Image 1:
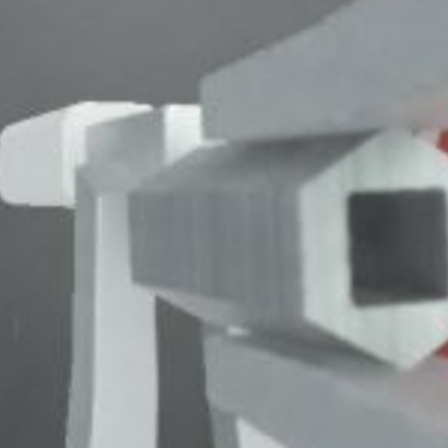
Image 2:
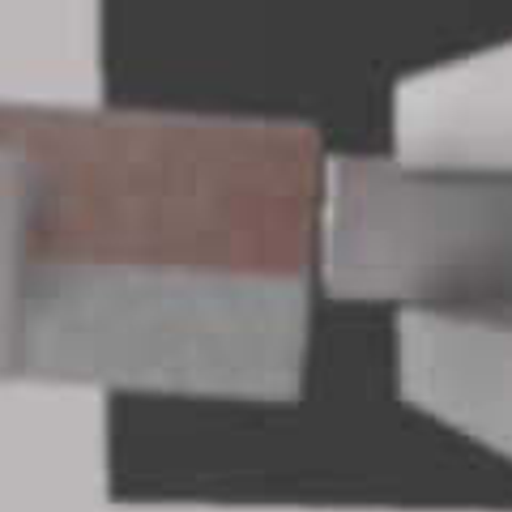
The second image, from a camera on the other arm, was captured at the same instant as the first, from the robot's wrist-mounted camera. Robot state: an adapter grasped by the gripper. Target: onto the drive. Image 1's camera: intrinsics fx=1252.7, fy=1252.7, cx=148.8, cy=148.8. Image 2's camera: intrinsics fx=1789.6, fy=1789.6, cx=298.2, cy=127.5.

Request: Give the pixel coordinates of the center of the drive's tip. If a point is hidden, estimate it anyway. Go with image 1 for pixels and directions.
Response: [202, 144]

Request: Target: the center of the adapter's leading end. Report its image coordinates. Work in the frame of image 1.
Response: [200, 233]

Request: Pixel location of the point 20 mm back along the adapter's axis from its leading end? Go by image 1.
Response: [268, 238]

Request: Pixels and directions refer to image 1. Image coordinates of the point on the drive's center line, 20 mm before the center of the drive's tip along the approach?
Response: [261, 137]

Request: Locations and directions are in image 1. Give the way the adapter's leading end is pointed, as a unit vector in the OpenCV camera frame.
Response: [-0.32, 0.04, 0.95]

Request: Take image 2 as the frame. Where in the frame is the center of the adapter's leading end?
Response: [309, 257]

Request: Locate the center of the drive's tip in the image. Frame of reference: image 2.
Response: [328, 224]

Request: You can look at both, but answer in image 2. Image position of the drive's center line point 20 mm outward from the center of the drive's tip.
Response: [66, 216]

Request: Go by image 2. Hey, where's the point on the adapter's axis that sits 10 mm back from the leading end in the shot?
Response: [168, 247]

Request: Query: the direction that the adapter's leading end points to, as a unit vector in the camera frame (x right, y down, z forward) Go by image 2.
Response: [1.00, 0.07, 0.00]

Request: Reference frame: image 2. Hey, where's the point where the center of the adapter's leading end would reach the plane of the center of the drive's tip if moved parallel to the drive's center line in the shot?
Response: [330, 258]

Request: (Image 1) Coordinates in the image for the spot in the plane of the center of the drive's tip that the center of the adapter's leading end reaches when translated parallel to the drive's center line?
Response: [197, 233]

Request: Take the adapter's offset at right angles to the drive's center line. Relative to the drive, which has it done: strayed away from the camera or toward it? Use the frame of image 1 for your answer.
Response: toward

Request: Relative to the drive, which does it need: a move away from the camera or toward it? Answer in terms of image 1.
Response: away

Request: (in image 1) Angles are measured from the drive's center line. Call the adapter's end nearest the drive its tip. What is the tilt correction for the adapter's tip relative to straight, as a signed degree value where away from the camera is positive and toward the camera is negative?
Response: +2°

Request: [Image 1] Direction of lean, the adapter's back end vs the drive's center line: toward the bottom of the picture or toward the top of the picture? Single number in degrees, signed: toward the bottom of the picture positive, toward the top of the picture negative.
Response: 0

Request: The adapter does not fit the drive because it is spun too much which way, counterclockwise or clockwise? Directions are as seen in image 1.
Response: counterclockwise

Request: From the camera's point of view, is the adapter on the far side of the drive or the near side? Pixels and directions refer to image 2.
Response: The near side

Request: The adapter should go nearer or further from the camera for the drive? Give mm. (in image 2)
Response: Further, 11 mm.
